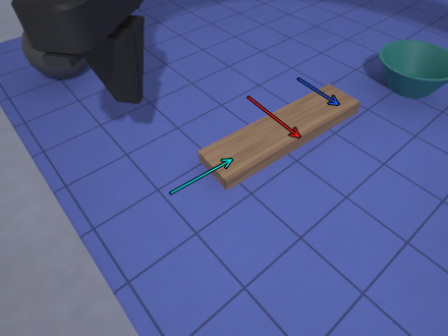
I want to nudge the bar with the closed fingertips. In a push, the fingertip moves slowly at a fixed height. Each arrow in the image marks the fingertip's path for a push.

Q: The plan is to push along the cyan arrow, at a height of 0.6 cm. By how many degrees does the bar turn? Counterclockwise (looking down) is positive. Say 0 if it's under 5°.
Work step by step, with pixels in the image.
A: The push goes from (170, 193) to (231, 159).
In the image, it goes mostly right.
The center of mass is at (285, 129).
The push's line passes through the center of mass.
Pushing right, through the center of mass, slides it with almost no turn.
Answer: 0
